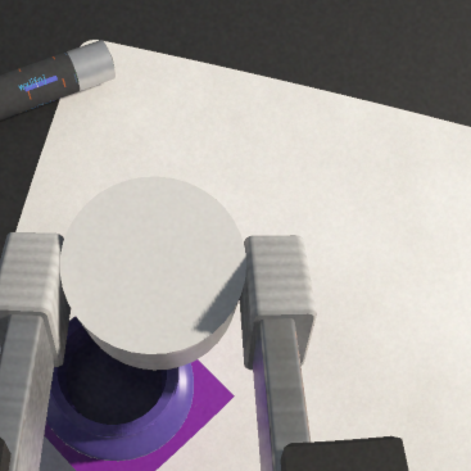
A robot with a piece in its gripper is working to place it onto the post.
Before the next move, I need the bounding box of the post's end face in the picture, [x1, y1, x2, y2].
[47, 308, 176, 433]

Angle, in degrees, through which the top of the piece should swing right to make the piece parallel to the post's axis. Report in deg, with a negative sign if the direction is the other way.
5

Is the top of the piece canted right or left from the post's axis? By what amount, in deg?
5° left

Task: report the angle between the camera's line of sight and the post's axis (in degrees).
7

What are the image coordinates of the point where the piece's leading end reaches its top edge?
[158, 217]

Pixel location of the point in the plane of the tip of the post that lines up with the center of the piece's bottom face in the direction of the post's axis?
[156, 293]

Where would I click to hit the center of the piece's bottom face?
[156, 291]

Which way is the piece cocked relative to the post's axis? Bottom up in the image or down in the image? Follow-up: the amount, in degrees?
1° down

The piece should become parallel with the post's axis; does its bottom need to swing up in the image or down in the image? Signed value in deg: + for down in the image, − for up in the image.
-1

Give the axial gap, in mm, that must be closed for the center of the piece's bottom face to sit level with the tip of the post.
Hard to tell when looking along the axis: roughly 0 to 13 mm. A look from the side would help.

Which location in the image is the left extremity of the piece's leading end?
[77, 289]

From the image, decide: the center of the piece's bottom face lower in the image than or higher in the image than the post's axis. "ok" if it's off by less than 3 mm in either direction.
Higher

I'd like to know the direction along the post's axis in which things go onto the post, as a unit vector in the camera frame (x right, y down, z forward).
[-0.11, 0.46, 0.88]

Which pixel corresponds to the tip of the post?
[112, 370]

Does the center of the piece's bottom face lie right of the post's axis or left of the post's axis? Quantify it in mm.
8.1 mm right

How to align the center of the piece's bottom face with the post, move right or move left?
Left

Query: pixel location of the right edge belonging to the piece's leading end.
[236, 291]
